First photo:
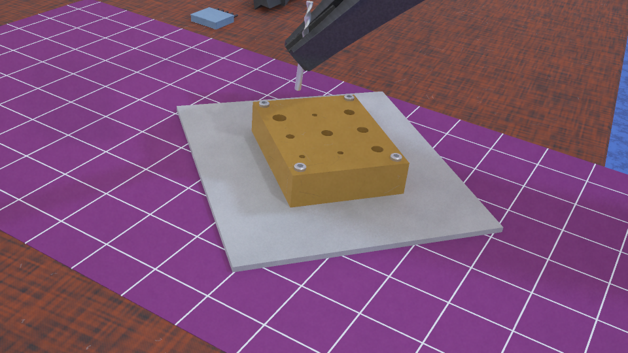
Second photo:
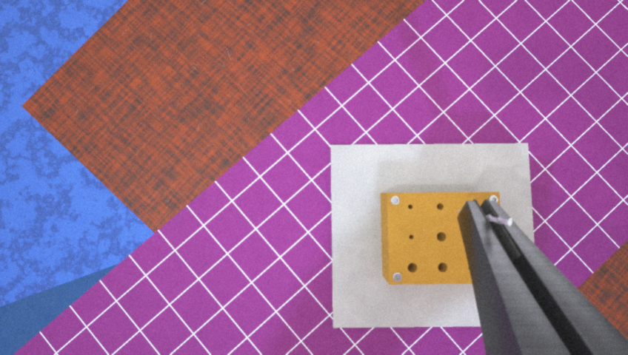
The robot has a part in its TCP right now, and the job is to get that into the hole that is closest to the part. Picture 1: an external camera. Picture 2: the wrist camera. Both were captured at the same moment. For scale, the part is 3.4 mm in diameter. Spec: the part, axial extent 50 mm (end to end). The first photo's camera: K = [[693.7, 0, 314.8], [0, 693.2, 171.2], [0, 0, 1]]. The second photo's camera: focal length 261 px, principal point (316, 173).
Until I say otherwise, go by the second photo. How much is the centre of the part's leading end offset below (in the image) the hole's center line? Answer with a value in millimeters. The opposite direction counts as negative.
1.7
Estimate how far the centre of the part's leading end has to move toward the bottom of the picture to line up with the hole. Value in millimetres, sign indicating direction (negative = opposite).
-1.7
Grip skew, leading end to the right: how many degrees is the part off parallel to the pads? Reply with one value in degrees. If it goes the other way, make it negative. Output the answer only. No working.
7
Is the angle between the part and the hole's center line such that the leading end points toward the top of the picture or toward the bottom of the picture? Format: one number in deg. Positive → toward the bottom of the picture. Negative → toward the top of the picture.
-1
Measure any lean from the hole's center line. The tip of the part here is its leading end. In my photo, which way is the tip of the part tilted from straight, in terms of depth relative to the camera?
Away from the camera
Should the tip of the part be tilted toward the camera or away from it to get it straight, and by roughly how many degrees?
Toward the camera, 7°
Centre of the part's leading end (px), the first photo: (297, 89)
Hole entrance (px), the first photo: (290, 136)
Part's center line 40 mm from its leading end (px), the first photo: (307, 20)
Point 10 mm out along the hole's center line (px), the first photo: (291, 120)
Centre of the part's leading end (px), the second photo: (460, 211)
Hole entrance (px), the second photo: (440, 206)
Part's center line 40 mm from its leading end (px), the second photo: (496, 219)
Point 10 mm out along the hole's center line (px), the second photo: (447, 207)
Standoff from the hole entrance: 29.3 mm
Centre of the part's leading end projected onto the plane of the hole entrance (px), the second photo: (438, 208)
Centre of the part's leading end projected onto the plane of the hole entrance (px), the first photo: (293, 137)
